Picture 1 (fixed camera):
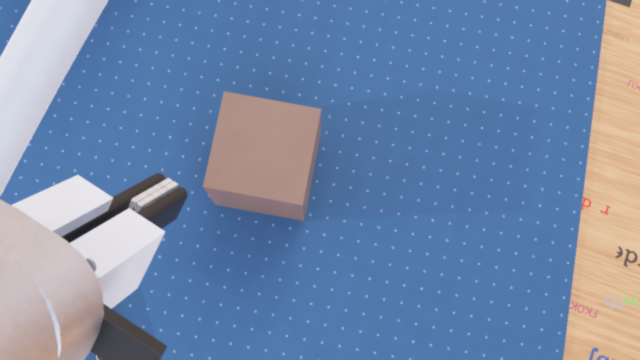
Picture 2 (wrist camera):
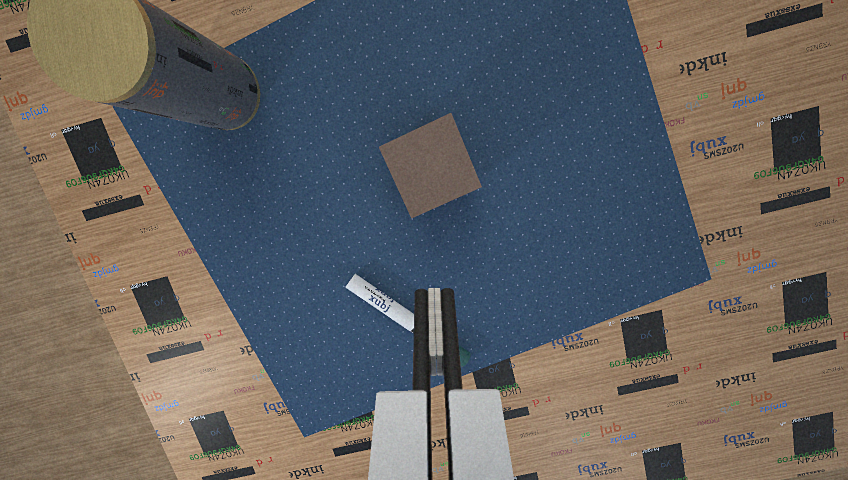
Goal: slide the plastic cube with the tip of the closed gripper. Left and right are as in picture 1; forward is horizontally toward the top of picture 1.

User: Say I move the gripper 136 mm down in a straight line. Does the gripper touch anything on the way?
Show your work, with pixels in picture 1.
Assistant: Path of the gripper's tip: (165, 196) to (208, 239)
Height above the table: 174 mm to 38 mm
Nothing is in the way.
Answer: No
